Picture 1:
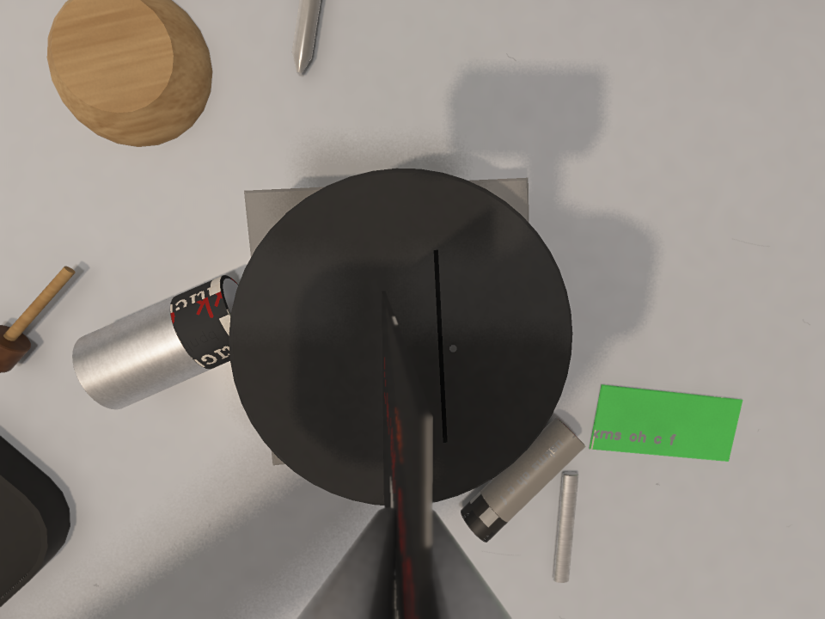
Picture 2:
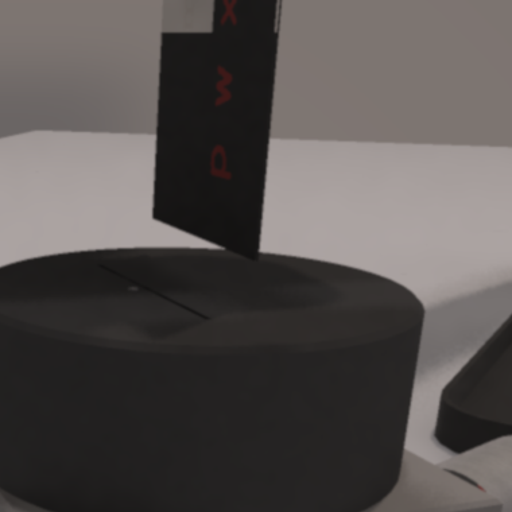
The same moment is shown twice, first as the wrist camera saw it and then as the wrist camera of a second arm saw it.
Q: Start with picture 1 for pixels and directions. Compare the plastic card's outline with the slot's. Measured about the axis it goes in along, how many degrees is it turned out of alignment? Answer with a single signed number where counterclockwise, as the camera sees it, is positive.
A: -3 degrees
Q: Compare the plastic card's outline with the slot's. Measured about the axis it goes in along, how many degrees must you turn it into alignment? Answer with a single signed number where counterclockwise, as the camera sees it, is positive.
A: +3 degrees
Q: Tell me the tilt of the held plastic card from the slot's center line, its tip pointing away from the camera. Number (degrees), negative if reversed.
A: 0
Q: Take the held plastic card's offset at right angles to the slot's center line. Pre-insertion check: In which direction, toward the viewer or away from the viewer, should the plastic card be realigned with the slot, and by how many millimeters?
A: Toward the viewer, 4.2 mm
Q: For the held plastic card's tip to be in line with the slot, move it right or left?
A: Right
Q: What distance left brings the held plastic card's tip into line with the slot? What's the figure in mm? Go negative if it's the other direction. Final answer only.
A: -18.2
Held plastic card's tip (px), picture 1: [384, 395]
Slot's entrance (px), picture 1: [440, 349]
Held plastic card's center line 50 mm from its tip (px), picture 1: [396, 501]
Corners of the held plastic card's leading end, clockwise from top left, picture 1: [381, 296], [385, 296], [387, 488], [383, 488]
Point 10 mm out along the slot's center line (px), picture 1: [446, 357]
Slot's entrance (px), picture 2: [147, 289]
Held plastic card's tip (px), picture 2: [199, 238]
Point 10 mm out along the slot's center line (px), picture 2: [150, 241]
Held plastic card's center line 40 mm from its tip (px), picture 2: [213, 42]
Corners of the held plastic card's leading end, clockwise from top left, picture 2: [154, 219], [157, 219], [255, 260], [251, 260]
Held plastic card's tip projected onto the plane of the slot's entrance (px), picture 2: [197, 275]
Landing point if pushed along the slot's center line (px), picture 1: [383, 385]
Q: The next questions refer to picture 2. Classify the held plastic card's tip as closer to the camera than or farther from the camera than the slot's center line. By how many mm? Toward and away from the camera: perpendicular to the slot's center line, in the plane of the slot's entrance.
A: Farther, 15.5 mm
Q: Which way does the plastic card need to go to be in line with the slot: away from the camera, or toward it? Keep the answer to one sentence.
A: It needs to go toward the camera.
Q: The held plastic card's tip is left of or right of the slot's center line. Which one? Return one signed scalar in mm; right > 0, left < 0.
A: 10.5
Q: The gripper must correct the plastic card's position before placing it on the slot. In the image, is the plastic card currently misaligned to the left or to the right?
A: To the right
